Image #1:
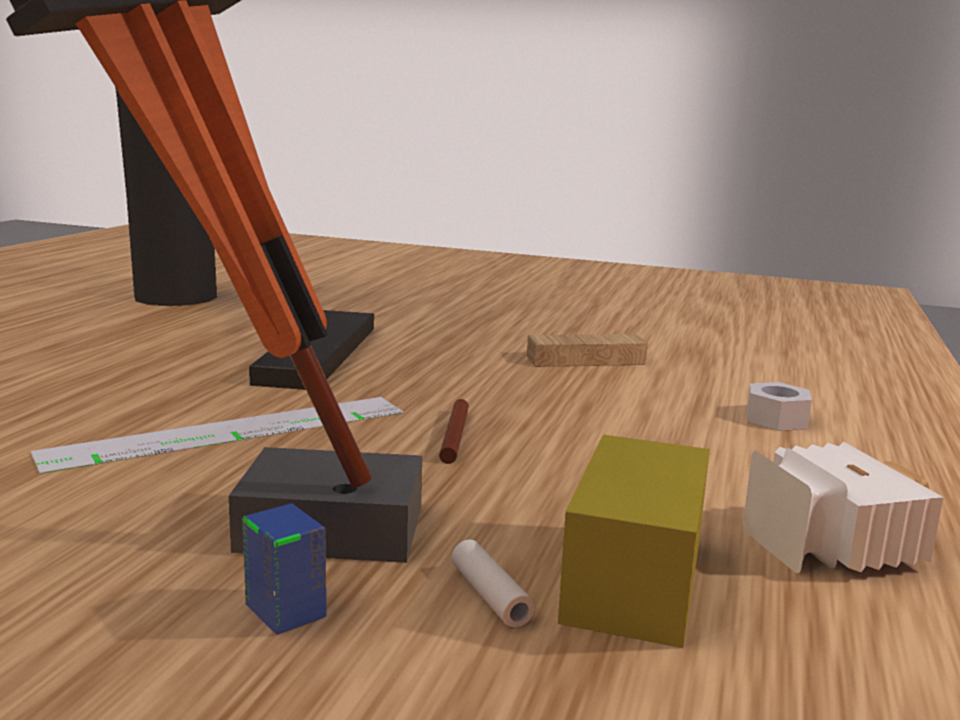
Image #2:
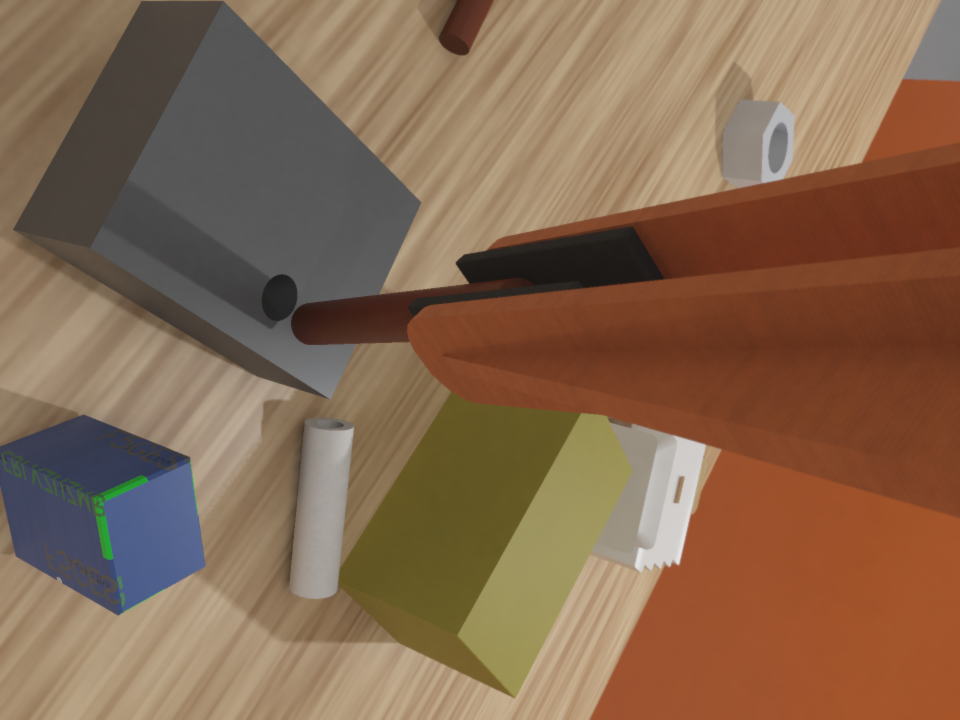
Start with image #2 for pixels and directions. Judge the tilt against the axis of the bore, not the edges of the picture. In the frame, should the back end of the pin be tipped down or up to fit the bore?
down
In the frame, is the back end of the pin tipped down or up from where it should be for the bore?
up
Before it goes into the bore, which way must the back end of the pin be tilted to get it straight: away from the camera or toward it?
The back end must be tilted 23.4° away from the camera.
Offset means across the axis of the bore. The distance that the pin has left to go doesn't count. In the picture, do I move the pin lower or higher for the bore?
Move it higher in the picture.
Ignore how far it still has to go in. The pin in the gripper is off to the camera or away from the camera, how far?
Away from the camera, 6 mm.
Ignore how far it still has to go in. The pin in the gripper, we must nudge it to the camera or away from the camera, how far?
To the camera, 6 mm.
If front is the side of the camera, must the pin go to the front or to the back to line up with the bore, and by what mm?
To the front, 6 mm.
